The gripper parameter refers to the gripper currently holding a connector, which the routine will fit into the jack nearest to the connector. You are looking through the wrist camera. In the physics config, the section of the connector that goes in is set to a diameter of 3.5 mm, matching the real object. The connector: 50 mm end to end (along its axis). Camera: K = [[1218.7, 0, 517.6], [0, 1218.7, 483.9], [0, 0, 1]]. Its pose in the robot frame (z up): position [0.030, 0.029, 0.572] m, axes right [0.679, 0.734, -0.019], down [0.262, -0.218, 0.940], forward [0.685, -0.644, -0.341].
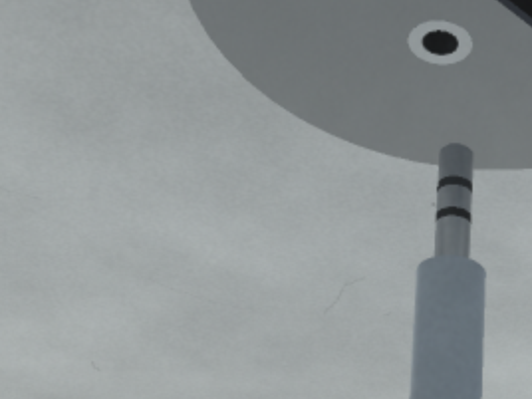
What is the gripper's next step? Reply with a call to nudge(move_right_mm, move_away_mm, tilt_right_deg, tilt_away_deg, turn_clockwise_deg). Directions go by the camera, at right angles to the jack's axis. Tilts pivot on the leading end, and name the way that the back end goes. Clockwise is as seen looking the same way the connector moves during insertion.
nudge(-2.2, 0.3, 0, 0, 0)
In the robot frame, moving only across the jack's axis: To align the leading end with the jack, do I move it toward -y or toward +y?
-y
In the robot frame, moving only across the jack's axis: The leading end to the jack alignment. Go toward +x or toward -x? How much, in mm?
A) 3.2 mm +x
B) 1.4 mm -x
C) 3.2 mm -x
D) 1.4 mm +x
B
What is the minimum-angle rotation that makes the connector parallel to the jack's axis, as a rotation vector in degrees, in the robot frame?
[0, 0, 0]
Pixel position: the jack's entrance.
(440, 42)
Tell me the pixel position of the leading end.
(456, 150)
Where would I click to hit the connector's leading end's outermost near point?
(457, 142)
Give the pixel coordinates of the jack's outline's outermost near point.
(440, 29)
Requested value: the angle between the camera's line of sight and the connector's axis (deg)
55°
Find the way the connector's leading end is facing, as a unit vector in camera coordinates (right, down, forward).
[0.02, -0.94, 0.34]
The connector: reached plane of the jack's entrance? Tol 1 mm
no
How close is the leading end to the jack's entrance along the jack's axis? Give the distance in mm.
13.3 mm
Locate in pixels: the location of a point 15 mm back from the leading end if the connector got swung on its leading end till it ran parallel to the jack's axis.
(450, 281)
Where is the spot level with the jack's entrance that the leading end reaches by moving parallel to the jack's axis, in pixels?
(461, 42)
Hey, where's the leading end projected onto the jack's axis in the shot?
(434, 150)
